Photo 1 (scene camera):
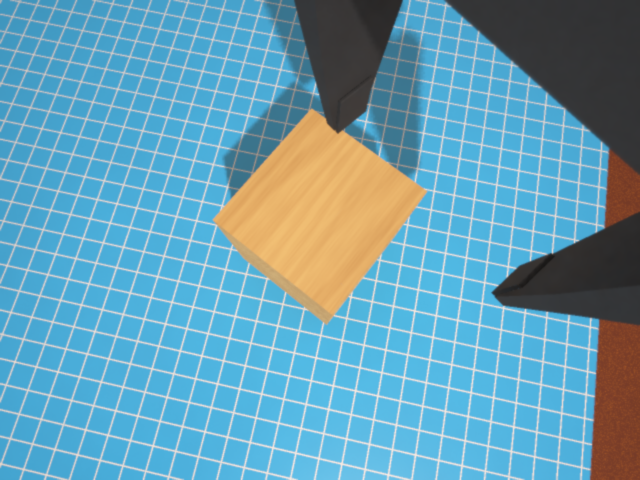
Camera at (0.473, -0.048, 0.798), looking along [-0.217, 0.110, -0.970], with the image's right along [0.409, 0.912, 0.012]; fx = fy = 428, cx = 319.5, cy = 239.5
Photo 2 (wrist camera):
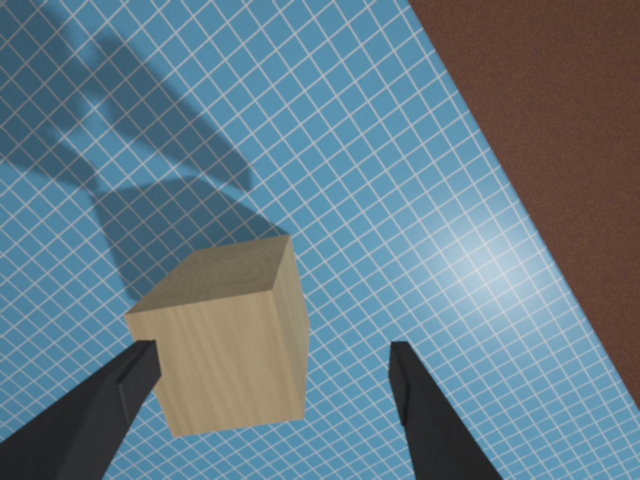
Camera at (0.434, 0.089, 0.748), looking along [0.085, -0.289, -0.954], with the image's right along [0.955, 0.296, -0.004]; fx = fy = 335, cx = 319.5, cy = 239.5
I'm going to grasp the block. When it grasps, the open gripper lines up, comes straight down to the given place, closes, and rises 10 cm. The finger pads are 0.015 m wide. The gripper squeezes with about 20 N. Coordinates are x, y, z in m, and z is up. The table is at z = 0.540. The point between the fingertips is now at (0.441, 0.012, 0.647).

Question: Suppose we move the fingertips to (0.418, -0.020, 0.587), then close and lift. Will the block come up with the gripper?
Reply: Yes.

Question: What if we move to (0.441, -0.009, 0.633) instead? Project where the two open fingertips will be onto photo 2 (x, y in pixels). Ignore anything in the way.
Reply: (167, 375) and (364, 376)

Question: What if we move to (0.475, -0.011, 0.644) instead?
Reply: (242, 421) and (450, 423)

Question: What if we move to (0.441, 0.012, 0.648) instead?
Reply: (158, 359) and (389, 360)

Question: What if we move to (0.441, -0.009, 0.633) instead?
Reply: (167, 375) and (364, 377)

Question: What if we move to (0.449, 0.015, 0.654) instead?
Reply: (178, 367) and (421, 369)

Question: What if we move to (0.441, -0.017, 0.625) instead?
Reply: (172, 378) and (356, 379)

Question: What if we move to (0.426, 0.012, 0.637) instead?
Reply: (133, 330) and (347, 331)
